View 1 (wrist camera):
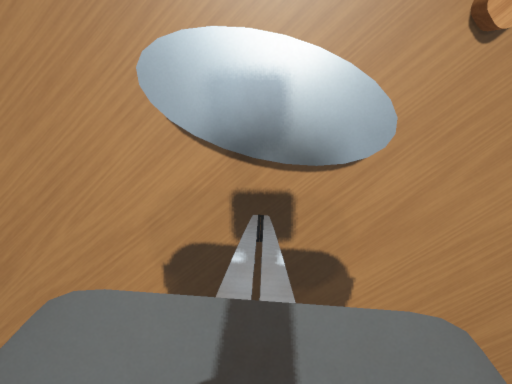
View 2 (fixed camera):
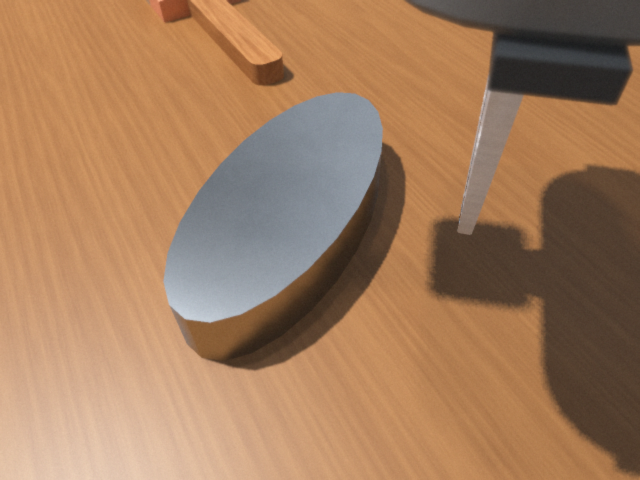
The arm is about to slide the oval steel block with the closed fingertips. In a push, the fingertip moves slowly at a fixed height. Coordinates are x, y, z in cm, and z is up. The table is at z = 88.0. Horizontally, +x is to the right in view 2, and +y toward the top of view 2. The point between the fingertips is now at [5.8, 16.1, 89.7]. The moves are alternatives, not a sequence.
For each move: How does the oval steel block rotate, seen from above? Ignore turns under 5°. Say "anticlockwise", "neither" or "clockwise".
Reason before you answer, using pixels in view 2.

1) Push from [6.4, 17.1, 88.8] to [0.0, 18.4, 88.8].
Center of mass: [288, 207]
Path: [471, 224] to [298, 203]
Looking along the push, its line passes 0.6 cm right of the center of mass.
Pushing on the right turns it counterclockwise.
Answer: anticlockwise

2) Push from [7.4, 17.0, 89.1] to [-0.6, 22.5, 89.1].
Center of mass: [288, 207]
Path: [501, 219] to [285, 131]
Looking along the push, its line passes 3.7 cm right of the center of mass.
Pushing on the right turns it counterclockwise.
Answer: anticlockwise

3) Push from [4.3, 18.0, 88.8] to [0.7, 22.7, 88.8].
Center of mass: [288, 207]
Path: [411, 206] to [317, 132]
Looking along the push, its line passes 3.8 cm right of the center of mass.
Pushing on the right turns it counterclockwise.
Answer: anticlockwise

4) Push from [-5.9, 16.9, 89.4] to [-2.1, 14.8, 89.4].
Center of mass: [288, 207]
Path: [132, 222] to [231, 266]
Looking along the push, its line passes 3.5 cm right of the center of mass.
Pushing on the right turns it counterclockwise.
Answer: anticlockwise

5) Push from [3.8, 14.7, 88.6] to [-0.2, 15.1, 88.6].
Center of mass: [288, 207]
Path: [407, 281] to [290, 273]
Looking along the push, its line passes 2.6 cm left of the center of mass.
Pushing on the left turns it clockwise.
Answer: clockwise

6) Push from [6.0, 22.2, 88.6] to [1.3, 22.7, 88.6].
Center of mass: [288, 207]
Path: [437, 140] to [330, 135]
Looking along the push, its line passes 5.1 cm right of the center of mass.
Pushing on the right turns it counterclockwise.
Answer: anticlockwise

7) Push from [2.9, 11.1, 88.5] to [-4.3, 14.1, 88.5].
Center of mass: [288, 207]
Path: [390, 379] to [168, 300]
Looking along the push, its line passes 4.9 cm left of the center of mass.
Pushing on the left turns it clockwise.
Answer: clockwise

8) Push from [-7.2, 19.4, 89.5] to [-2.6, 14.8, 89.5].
Center of mass: [288, 207]
Path: [114, 175] to [215, 265]
Looking along the push, its line passes 3.8 cm right of the center of mass.
Pushing on the right turns it counterclockwise.
Answer: anticlockwise
